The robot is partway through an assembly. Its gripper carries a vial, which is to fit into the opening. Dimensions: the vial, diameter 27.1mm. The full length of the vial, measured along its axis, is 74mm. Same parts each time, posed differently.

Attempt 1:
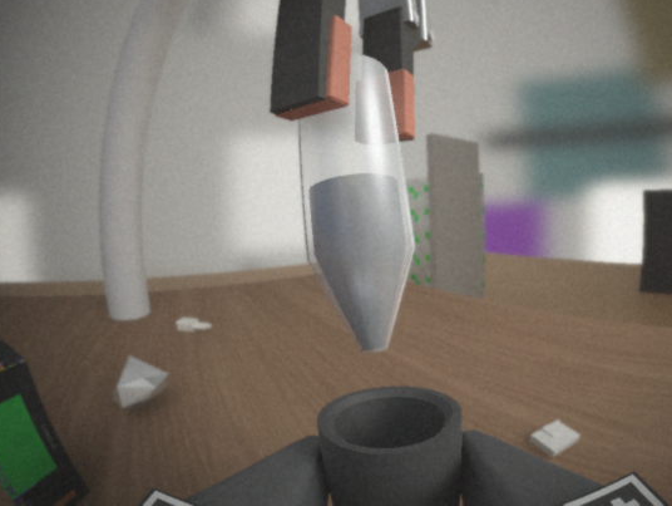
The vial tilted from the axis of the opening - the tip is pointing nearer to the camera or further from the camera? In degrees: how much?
2.7° nearer
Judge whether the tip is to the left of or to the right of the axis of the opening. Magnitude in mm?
2.6 mm left
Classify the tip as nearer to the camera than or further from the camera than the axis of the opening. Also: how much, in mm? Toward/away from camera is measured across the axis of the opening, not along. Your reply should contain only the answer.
1.8 mm further
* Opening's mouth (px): x=389, y=413

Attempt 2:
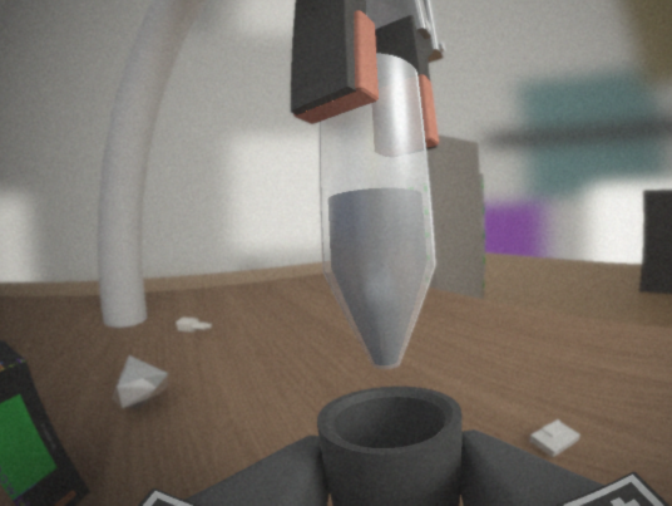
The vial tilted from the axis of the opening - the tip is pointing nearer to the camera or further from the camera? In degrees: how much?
0.1° further
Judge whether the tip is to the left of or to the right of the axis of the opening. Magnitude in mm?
0.2 mm right
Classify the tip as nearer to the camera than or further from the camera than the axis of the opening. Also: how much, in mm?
0.0 mm
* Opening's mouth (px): x=389, y=413

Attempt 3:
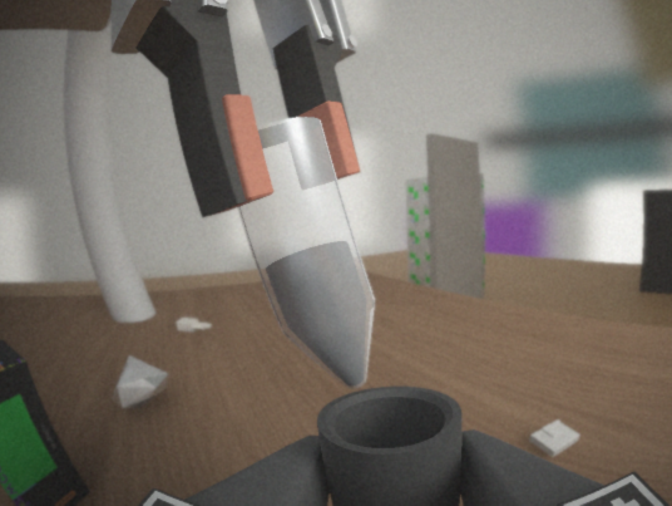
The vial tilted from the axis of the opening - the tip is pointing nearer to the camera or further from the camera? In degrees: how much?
12.8° further
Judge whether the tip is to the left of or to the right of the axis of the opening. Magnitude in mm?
8.4 mm left
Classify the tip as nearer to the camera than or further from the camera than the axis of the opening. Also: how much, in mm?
15.6 mm further
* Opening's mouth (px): x=389, y=413

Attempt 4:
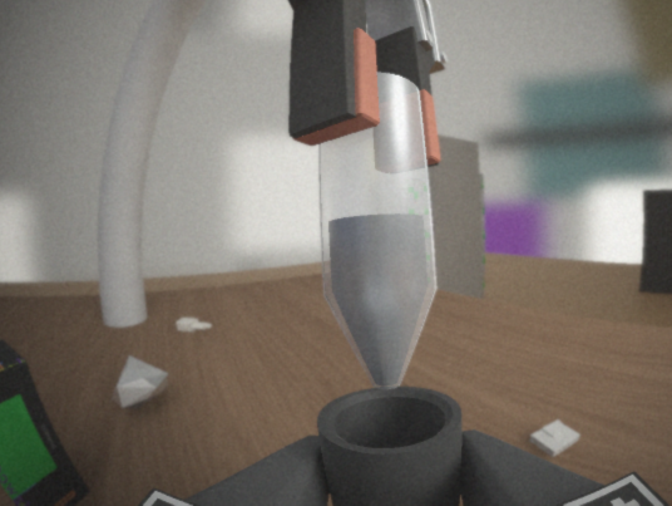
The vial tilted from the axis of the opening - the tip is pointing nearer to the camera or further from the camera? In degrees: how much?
0.0°
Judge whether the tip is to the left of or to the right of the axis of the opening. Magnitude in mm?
0.0 mm
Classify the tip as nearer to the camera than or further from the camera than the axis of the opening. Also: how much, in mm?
0.0 mm
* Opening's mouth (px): x=389, y=413

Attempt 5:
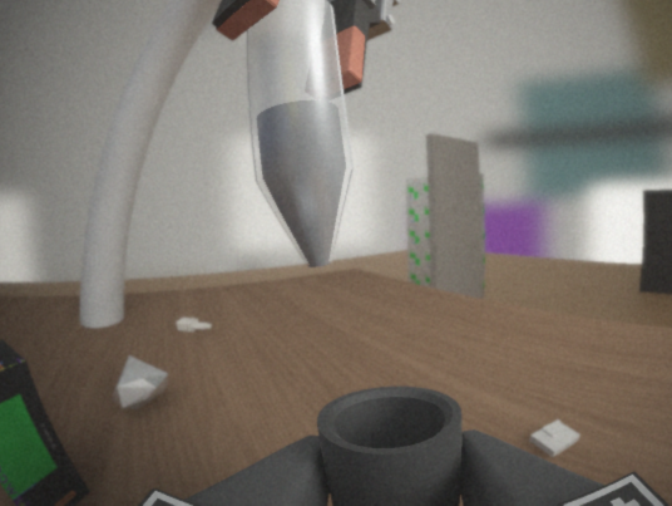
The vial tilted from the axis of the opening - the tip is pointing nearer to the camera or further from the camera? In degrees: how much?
9.6° further
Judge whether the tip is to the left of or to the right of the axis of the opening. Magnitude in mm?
15.1 mm left
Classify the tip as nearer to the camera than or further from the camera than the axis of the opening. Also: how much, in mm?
10.9 mm further
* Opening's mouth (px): x=389, y=413

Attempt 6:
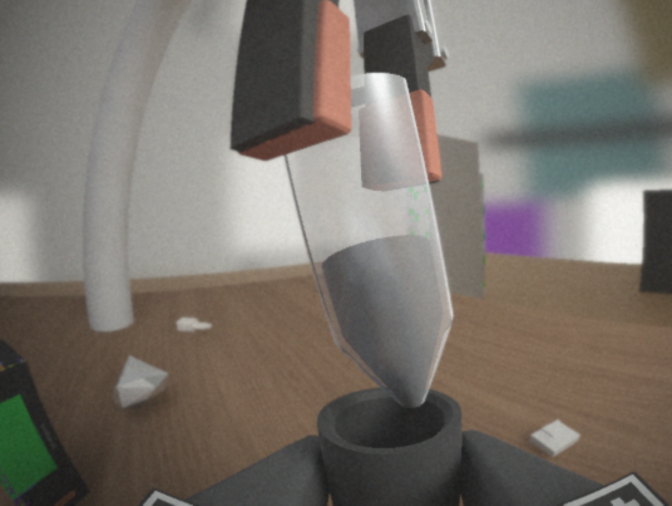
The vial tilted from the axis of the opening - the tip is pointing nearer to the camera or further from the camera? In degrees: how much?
16.5° further
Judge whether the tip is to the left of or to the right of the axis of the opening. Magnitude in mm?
6.2 mm right
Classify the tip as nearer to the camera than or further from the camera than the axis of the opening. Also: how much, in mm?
1.2 mm further
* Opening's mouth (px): x=389, y=413
